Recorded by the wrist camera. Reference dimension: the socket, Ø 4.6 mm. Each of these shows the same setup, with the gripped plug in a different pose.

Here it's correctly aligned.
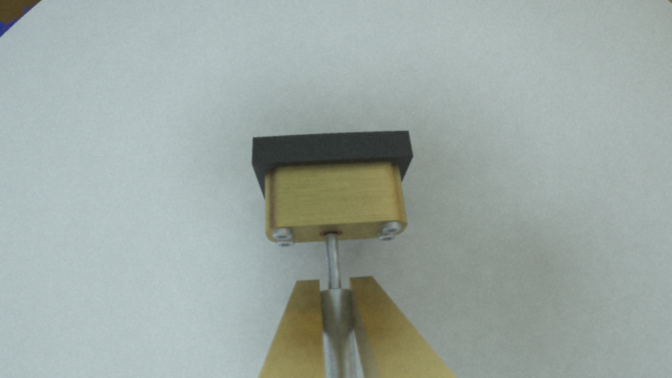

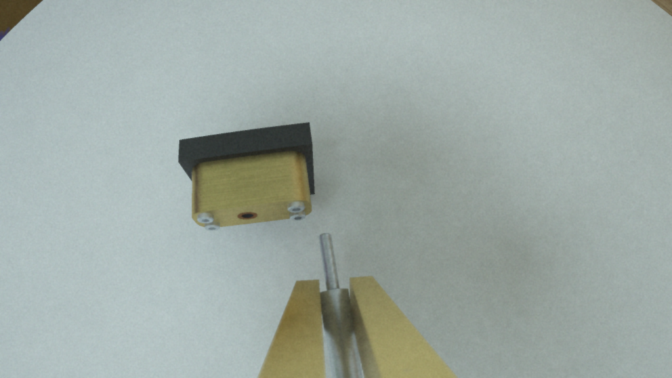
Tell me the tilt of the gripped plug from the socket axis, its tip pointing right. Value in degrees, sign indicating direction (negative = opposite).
0

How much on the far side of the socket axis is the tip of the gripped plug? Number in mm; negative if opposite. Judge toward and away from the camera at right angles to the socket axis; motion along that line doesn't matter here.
-17.3

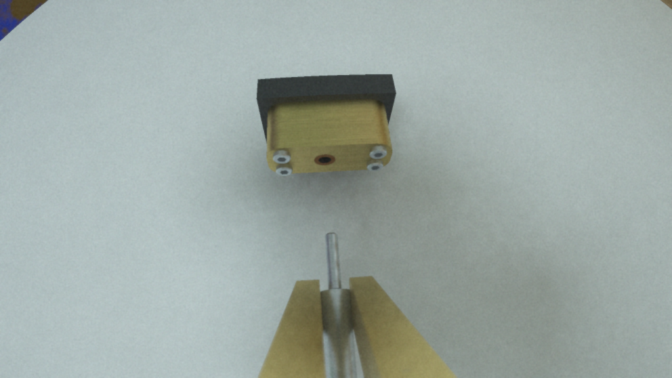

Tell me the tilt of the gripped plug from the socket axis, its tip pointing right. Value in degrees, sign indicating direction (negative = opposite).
0

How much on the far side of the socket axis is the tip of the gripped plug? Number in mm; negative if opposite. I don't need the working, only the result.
-3.0

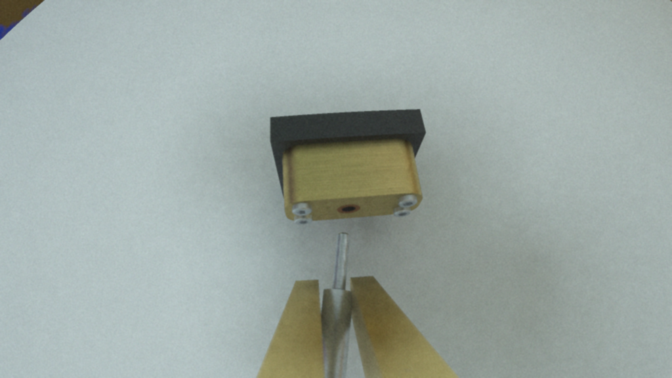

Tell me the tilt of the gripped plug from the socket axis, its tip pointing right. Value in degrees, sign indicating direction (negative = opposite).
+11

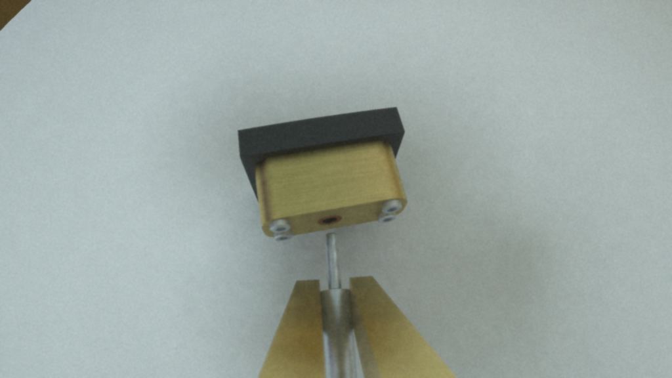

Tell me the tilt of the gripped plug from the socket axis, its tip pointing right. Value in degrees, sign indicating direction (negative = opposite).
+7

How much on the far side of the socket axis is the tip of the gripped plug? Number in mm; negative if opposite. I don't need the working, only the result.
+5.7

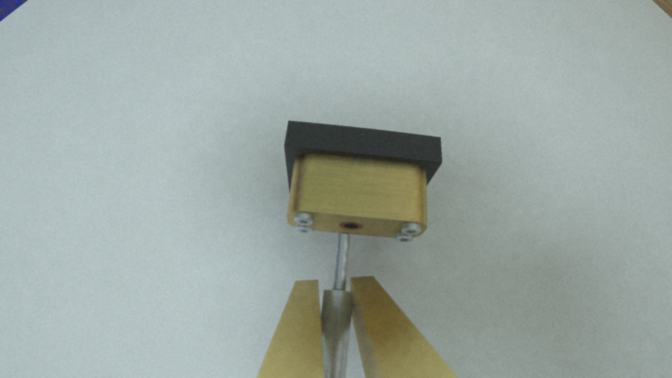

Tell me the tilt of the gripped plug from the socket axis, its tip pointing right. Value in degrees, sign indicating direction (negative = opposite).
+1

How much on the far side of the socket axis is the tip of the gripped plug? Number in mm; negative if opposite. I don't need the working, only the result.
-1.2

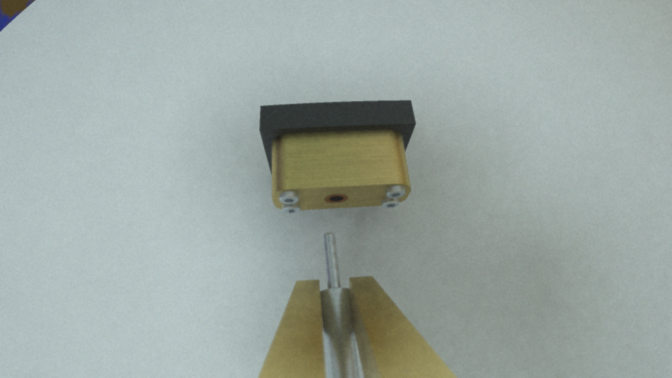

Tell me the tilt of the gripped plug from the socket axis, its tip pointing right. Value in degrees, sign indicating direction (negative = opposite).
-2

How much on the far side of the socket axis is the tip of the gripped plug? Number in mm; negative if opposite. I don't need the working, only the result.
+2.3

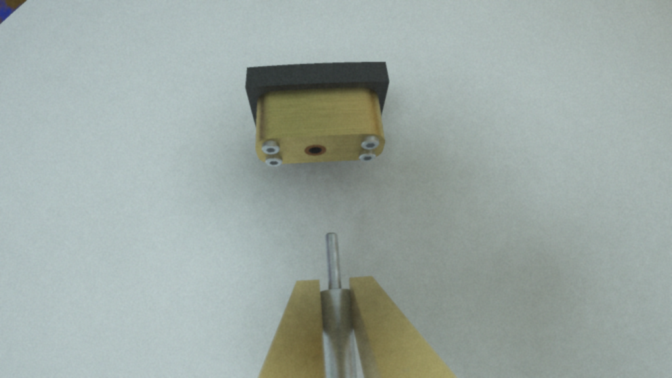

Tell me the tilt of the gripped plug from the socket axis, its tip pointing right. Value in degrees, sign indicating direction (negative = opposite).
0

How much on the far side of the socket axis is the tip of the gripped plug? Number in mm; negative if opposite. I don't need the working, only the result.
+0.7
